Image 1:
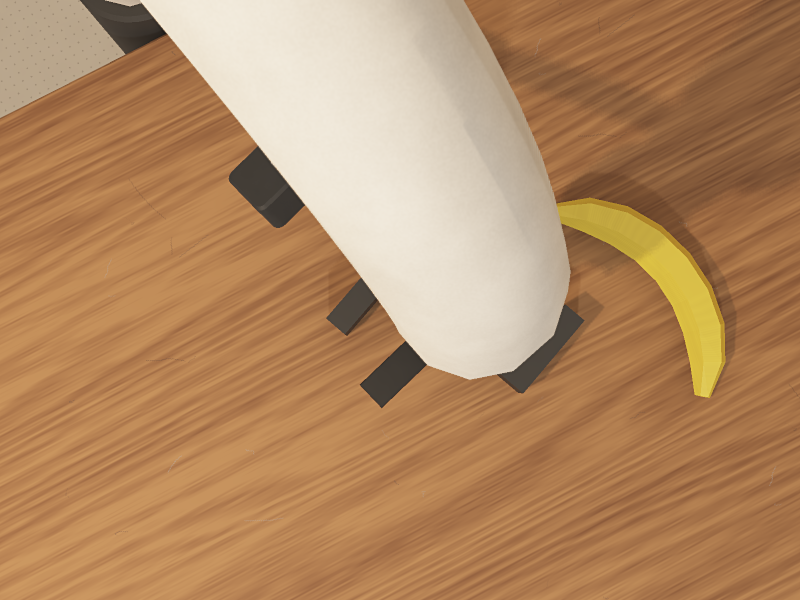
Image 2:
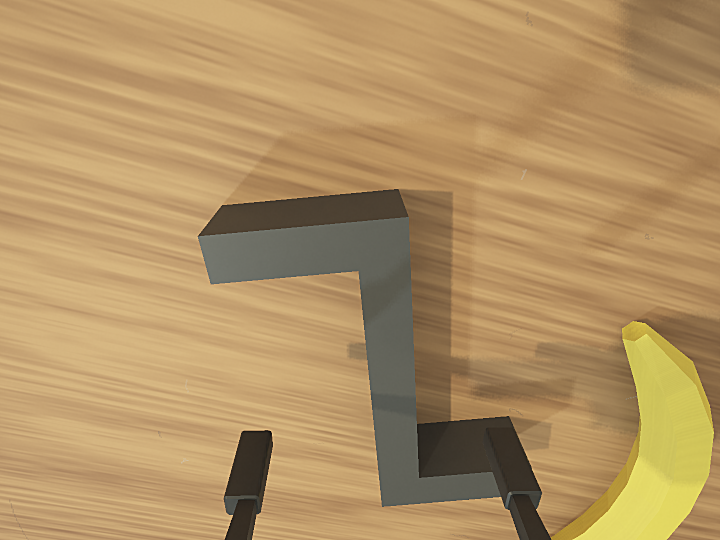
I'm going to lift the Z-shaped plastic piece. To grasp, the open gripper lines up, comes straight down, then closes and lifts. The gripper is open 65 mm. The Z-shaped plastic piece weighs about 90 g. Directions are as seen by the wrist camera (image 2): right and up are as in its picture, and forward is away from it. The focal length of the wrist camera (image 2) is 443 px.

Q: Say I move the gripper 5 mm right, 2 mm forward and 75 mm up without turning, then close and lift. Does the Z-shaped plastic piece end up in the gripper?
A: No.

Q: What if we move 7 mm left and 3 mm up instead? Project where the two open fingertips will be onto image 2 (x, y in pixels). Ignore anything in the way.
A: (249, 427) and (460, 425)

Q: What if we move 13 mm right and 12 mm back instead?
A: (311, 454) and (542, 451)

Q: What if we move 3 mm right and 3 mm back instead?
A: (279, 441) and (494, 439)
